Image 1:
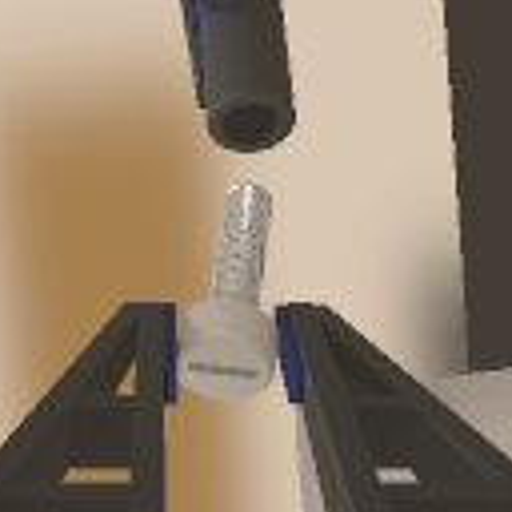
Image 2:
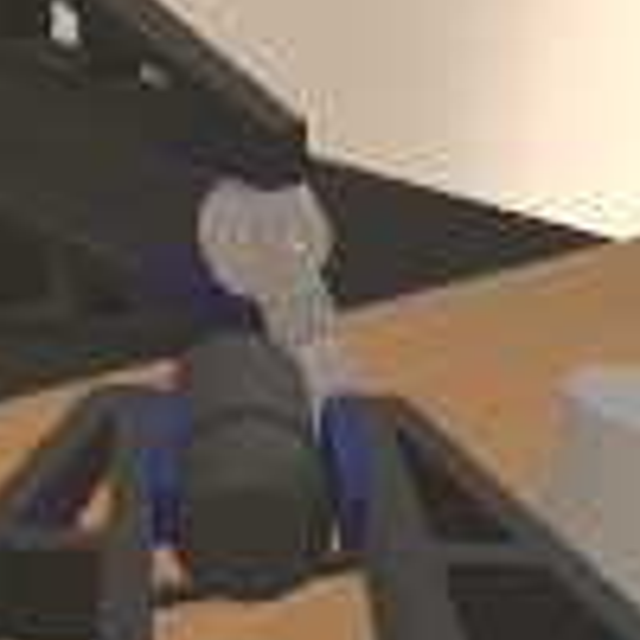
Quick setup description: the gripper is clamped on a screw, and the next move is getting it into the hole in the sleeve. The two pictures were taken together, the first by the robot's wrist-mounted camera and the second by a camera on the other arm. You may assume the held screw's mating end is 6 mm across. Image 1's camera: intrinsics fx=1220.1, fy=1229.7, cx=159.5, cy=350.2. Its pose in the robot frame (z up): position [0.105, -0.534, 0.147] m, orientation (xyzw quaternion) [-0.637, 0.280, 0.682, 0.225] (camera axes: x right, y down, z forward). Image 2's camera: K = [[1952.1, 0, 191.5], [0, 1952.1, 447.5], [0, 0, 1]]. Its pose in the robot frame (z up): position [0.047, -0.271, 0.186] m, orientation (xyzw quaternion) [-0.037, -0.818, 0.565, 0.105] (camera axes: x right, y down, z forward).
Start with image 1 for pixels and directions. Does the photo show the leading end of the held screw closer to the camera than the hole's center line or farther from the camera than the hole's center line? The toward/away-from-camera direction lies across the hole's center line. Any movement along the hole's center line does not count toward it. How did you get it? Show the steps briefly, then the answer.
Image 1: tip at [249, 200], hole at [251, 124]
Image 2: tip at [325, 373], hole at [238, 395]
Let g be the gap along the axis, d the offset away from image 1's camera, and s the offset to the right in image 1
s ≈ -1.1 mm
In image 1 it looks 9.2 mm out along the axis: 0.74 g + 0.68 d = 9.2
In image 2 it looks 7.3 mm across the axis (right is positive): 0.96 d - 0.27 s = 7.3
Solving: g = 5.7 mm, d = 7.3 mm
Answer: farther

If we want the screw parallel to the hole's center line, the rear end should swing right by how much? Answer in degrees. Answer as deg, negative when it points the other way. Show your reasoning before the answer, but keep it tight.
Tip at [249, 200]
20 mm back along its center line: [231, 314]
If it were straight, that would be at [261, 333]
The difference has a component of 27.3 px left
At about 8.63 px/mm, that's 27.3 / 8.63 = 3.2 mm
Its rear end leans asin(3.2 / 20) = 9° that way, so its tip points right
Answer: 9

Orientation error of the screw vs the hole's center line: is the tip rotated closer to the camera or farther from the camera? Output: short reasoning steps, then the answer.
If it were straight, the screw would be seen about 51° from end-on
It's seen about 41° from end-on
Its rear end leans 51 - 41 = 10° closer to the camera, so its tip points farther from the camera
Answer: farther
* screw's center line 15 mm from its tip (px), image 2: [287, 287]
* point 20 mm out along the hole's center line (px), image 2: [230, 316]
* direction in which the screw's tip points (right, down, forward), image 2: [0.17, 0.54, -0.83]
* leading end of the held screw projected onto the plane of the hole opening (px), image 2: [331, 398]
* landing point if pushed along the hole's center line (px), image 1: [246, 164]

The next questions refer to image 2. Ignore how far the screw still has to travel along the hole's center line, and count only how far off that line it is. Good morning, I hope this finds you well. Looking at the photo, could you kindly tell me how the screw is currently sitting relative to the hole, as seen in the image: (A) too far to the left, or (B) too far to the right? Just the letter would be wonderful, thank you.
B

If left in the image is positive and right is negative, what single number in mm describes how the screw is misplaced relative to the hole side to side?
-7.2 mm
